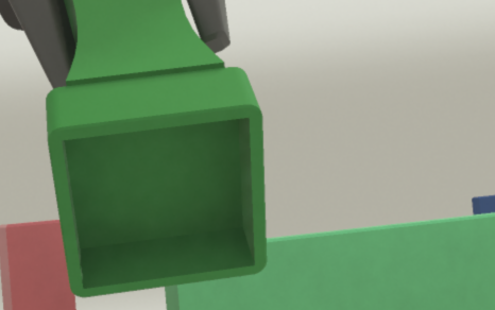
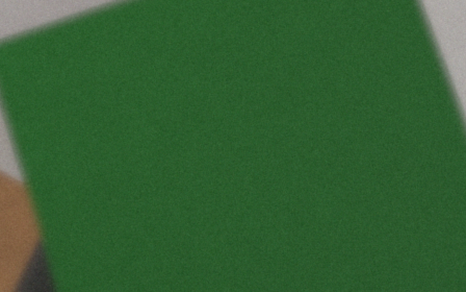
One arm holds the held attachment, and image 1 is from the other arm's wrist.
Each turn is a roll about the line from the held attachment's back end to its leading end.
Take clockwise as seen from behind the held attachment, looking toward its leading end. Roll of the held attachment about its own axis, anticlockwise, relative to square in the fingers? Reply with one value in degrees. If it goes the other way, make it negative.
18
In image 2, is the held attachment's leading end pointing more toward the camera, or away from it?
away
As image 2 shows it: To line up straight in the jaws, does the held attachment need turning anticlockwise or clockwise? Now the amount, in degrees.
clockwise, 18°
